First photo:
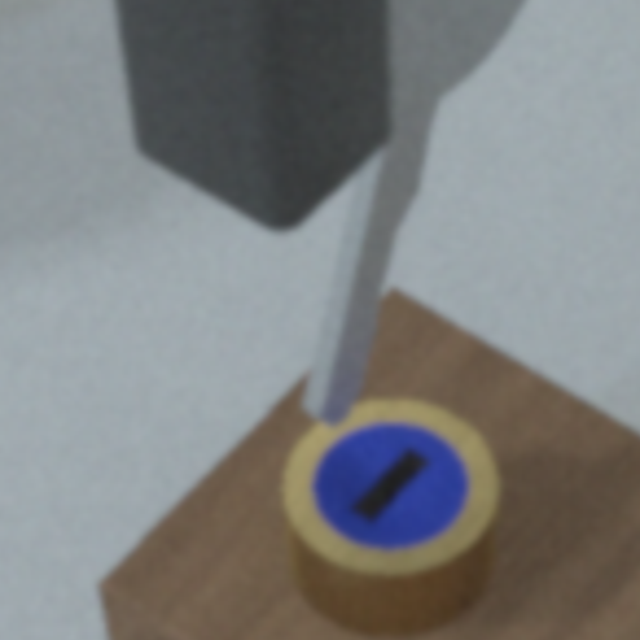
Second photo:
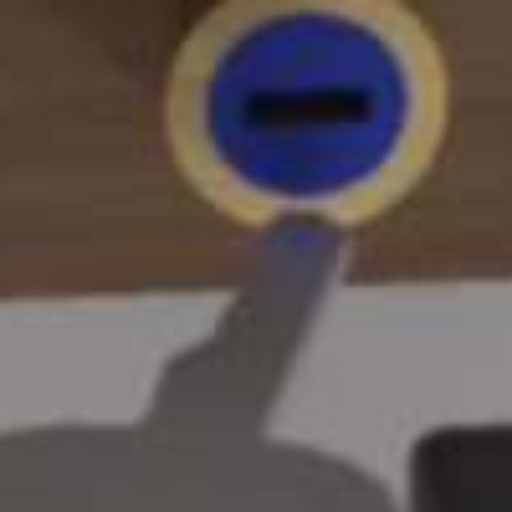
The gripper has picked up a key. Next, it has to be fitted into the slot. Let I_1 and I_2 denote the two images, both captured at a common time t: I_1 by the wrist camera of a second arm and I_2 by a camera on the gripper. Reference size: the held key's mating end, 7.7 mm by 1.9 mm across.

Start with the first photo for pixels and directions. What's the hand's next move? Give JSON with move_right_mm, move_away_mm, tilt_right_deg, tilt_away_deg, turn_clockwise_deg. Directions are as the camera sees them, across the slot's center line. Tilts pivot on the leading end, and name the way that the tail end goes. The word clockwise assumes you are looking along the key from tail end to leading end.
{"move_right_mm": 4.8, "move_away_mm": -4.9, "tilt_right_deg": -12, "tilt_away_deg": -10, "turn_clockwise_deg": 0}
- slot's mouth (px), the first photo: (390, 485)
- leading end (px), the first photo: (332, 417)
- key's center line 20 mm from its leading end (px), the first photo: (375, 239)
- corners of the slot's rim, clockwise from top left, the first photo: (408, 446), (432, 461), (372, 524), (348, 509)
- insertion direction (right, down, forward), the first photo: [0.04, 0.47, 0.88]
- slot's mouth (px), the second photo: (306, 106)
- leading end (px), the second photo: (301, 222)
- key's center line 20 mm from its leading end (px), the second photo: (238, 349)
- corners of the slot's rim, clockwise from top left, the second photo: (242, 90), (370, 85), (369, 122), (243, 127)
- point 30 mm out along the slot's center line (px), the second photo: (348, 316)
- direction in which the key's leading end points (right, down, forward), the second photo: [0.27, -0.41, 0.87]
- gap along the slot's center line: 3.6 mm
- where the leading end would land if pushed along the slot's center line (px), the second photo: (297, 199)
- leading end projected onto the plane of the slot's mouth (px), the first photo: (333, 442)
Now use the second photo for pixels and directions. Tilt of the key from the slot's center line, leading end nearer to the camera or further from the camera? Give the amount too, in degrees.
6° further
